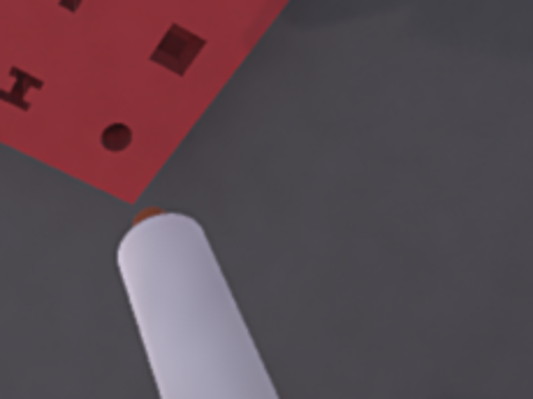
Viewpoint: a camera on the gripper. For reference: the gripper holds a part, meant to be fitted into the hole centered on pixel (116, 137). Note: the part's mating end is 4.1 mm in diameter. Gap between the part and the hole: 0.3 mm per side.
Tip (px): x=149, y=220
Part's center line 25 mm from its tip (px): x=208, y=373
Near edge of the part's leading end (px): x=147, y=206
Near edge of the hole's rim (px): x=114, y=123
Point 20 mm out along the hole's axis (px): x=127, y=217
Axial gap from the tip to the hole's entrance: 29.9 mm
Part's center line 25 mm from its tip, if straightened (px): x=176, y=374
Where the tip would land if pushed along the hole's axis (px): x=128, y=95
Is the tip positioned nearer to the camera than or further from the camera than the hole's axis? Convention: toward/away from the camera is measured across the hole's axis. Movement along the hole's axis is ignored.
Nearer
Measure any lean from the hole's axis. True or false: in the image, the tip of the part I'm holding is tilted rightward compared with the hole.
False
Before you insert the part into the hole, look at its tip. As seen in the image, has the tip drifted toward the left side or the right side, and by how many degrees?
The left side, 7 degrees
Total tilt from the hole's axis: 7 degrees
